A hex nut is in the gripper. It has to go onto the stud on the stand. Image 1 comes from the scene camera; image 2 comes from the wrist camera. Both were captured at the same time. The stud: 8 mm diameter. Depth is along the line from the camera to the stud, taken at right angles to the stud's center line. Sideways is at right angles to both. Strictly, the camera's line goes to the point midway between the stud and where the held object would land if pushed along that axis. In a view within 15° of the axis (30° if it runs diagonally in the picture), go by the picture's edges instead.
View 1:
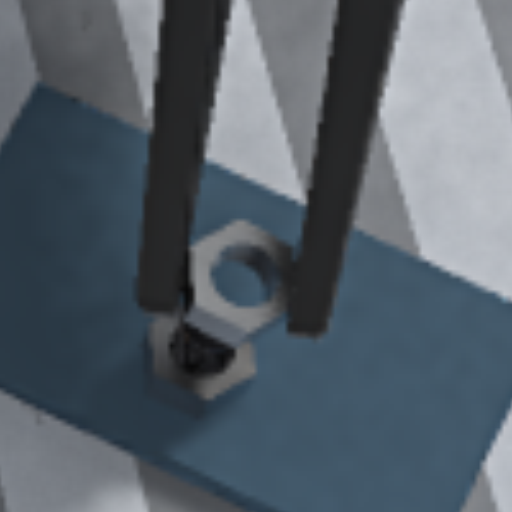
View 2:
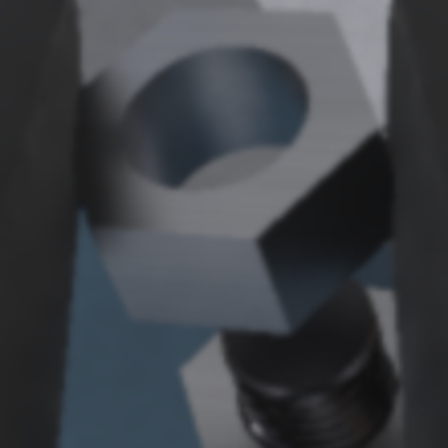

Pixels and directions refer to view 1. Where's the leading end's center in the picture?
[231, 292]
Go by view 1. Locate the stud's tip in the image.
[212, 324]
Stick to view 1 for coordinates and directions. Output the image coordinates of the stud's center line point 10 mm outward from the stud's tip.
[227, 289]
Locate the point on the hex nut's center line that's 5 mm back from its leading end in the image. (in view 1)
[241, 280]
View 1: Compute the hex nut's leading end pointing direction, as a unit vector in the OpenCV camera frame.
[-0.01, 0.28, 0.96]
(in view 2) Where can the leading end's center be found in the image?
[251, 216]
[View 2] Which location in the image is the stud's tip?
[297, 324]
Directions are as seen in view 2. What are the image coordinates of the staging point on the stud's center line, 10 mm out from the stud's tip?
[264, 213]
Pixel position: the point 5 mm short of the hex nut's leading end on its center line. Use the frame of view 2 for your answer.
[224, 143]
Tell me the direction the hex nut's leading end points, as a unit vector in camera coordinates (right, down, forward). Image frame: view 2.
[0.24, 0.65, 0.72]
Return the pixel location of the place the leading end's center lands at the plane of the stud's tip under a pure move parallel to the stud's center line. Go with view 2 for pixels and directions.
[284, 323]
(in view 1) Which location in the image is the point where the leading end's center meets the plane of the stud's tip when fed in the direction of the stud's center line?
[216, 326]
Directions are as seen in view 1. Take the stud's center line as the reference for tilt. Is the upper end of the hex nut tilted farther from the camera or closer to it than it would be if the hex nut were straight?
closer
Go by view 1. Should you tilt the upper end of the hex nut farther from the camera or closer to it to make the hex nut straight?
farther
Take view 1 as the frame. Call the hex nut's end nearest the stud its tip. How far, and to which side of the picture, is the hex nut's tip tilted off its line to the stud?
6° to the left
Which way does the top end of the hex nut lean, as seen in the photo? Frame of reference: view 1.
Right
